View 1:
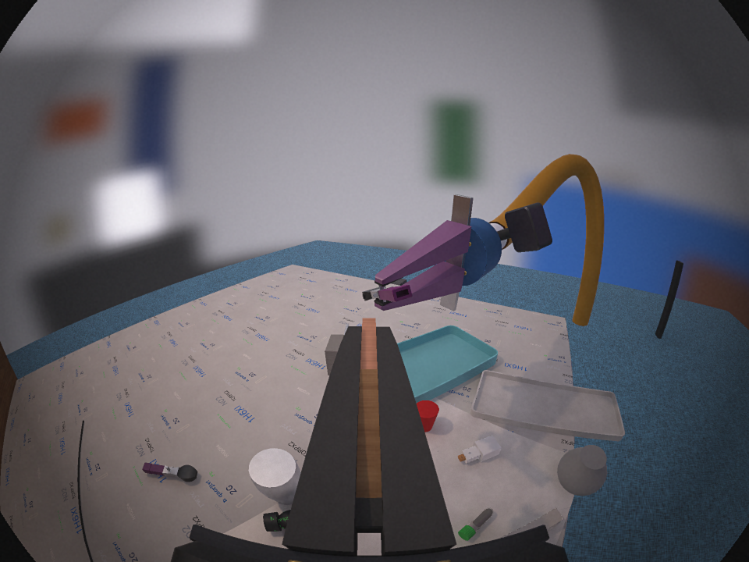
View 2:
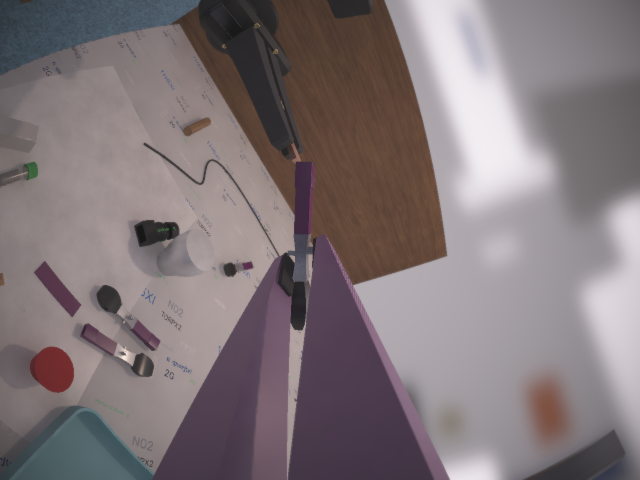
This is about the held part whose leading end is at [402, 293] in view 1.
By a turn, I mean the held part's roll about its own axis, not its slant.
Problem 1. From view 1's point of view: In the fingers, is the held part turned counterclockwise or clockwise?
Counterclockwise
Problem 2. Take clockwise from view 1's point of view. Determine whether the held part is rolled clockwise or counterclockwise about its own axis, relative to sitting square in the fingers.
Counterclockwise
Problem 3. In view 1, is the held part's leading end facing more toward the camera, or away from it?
Toward
